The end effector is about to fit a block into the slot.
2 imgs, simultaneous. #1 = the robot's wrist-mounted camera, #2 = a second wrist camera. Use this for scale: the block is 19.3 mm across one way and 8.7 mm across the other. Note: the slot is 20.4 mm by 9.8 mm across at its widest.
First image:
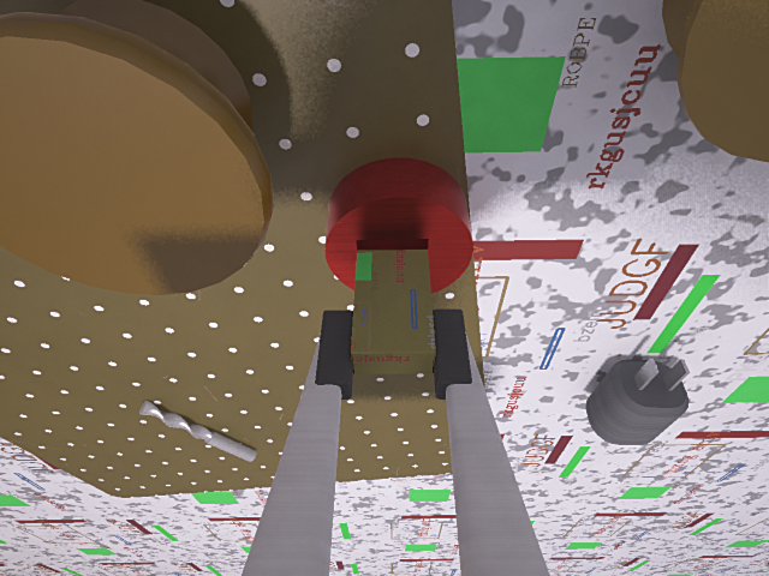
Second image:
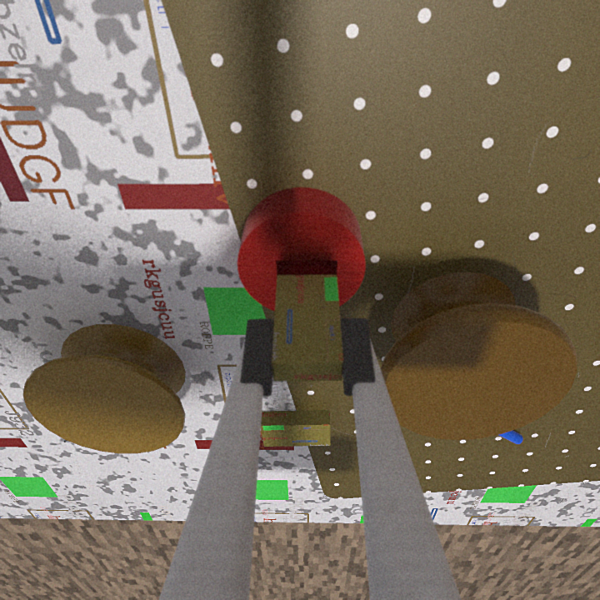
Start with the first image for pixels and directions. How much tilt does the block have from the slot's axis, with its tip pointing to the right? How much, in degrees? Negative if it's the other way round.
1

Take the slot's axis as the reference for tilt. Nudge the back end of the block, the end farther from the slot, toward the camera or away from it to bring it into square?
Away from it

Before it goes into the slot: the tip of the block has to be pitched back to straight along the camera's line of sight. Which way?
Toward the lens

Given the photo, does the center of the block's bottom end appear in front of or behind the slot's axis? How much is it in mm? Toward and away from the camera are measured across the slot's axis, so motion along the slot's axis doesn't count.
in front, 1 mm

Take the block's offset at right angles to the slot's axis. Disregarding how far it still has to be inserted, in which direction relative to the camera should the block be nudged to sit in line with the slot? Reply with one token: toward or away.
away
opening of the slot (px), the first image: [392, 251]
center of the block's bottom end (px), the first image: [392, 260]
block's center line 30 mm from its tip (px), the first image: [393, 345]
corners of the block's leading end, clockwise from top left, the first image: [357, 249], [427, 248], [426, 271], [358, 272]
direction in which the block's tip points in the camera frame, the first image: [0.01, -0.72, 0.70]
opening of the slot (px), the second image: [306, 272]
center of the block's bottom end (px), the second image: [306, 284]
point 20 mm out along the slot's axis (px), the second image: [306, 312]
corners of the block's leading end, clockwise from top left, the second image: [277, 274], [336, 274], [335, 293], [278, 293]
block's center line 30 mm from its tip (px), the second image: [307, 357]
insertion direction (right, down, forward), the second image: [0.02, -0.65, 0.76]
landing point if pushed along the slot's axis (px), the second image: [307, 275]
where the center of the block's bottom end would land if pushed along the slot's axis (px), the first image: [392, 248]
